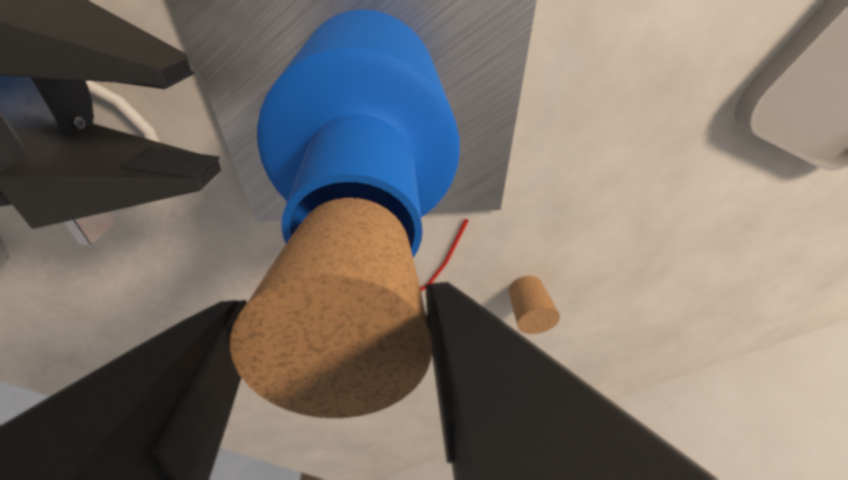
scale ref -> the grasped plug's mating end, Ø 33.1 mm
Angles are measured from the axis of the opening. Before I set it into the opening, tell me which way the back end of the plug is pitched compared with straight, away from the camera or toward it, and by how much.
Toward the camera by 11°

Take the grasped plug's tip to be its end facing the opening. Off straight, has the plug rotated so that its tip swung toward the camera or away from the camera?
Away from the camera

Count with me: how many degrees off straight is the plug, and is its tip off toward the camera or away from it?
11 degrees, away from the camera.

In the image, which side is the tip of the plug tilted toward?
Right

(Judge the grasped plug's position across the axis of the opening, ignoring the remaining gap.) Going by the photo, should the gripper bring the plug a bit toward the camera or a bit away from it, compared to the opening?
A bit toward the camera, 1.6 mm.

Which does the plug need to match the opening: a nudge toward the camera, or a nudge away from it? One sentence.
It needs a nudge toward the camera.
